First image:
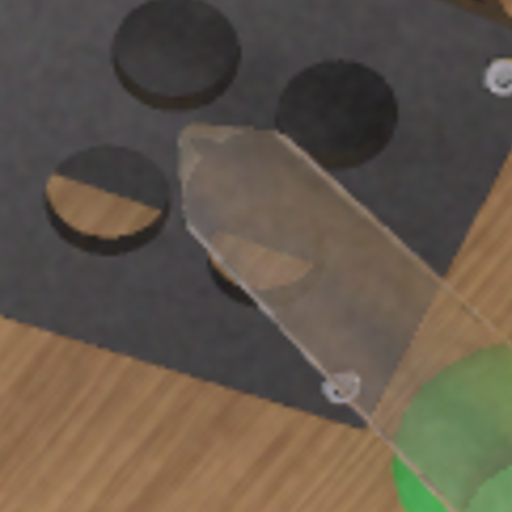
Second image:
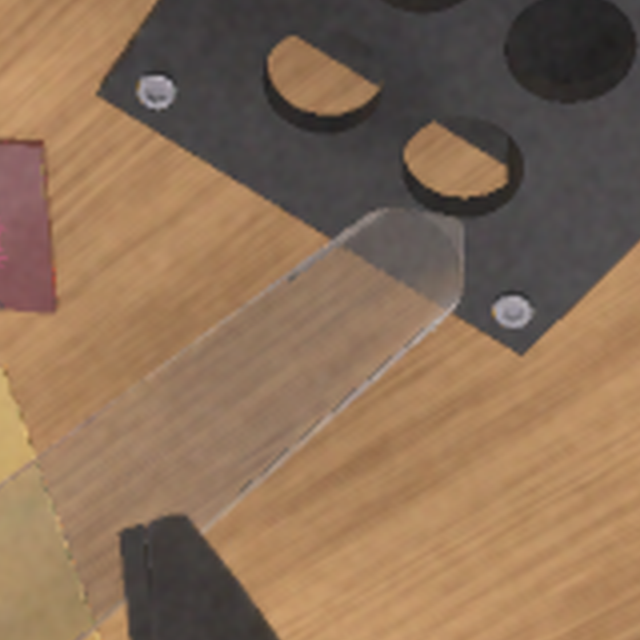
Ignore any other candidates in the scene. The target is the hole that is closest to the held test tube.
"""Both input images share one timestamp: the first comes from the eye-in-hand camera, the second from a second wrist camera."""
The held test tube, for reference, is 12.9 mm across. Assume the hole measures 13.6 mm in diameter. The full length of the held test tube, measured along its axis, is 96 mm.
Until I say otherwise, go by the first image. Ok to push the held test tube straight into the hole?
No. Swing the held test tube's tail end 23.4° left and 6.3° closer to the camera, pivoting on its tip. Shift the held test tube 1.3 mm left and 2.5 mm closer to the camera. Then guide it straight in.
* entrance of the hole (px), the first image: (176, 54)
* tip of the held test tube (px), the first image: (193, 138)
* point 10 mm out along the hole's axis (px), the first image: (177, 88)
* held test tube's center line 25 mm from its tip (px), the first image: (311, 256)
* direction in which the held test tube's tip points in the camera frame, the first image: [-0.59, -0.42, 0.69]
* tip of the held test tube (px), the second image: (449, 230)
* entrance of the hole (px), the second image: (461, 168)
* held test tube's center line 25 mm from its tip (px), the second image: (341, 317)
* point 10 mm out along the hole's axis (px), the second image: (459, 214)
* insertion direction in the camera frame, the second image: [0.26, -0.51, 0.82]
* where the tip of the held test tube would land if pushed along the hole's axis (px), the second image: (454, 147)
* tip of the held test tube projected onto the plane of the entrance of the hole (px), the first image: (190, 75)
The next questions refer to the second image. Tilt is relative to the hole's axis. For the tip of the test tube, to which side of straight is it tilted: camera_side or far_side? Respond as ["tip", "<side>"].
["tip", "far_side"]
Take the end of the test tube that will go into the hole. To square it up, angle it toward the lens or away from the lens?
Toward the lens
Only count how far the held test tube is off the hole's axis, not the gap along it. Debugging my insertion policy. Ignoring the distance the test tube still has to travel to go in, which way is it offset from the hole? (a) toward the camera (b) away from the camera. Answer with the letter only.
a
